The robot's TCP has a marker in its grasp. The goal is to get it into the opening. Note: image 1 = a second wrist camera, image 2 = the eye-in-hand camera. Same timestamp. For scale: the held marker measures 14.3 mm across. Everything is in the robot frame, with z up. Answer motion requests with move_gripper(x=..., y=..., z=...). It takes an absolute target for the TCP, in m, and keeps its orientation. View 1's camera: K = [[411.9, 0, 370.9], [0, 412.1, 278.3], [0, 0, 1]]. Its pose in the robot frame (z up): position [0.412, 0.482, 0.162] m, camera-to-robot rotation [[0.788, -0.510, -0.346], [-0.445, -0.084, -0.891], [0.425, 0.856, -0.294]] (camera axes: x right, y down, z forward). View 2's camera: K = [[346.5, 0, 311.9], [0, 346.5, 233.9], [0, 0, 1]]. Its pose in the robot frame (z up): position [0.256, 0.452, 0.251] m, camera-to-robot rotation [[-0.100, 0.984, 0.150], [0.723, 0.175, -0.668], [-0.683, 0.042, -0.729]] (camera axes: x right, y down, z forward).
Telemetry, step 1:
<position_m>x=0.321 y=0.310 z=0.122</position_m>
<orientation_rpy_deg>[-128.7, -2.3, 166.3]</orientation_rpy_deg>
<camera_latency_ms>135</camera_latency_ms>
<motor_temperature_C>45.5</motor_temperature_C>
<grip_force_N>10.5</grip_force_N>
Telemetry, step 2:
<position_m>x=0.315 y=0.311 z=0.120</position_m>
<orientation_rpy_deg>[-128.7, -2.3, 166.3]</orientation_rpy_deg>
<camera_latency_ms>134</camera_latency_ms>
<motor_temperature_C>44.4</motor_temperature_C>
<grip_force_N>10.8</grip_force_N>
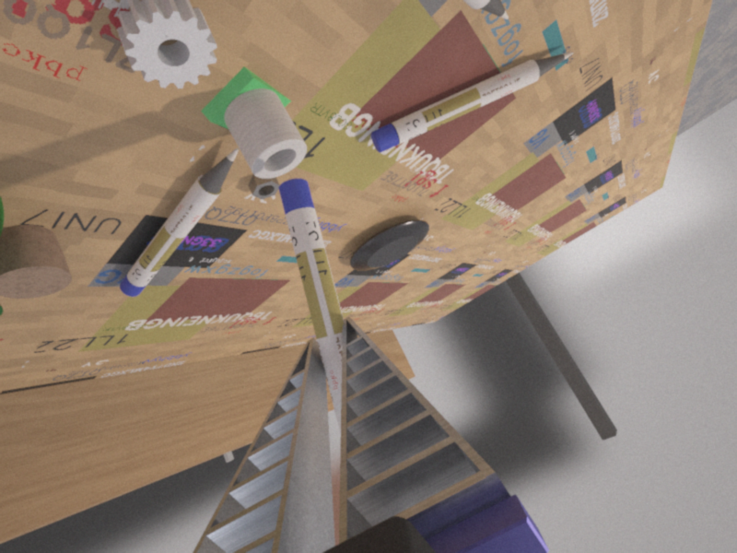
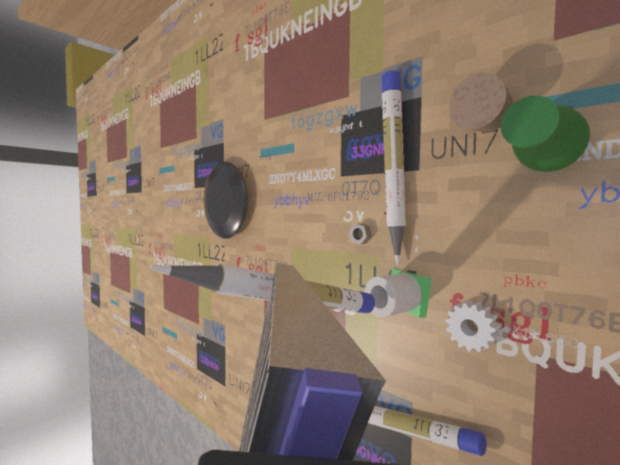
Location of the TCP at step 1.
x=0.321 y=0.310 z=0.122
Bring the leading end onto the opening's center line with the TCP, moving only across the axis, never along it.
move_gripper(x=0.314, y=0.307, z=0.119)
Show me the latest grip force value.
10.8 N
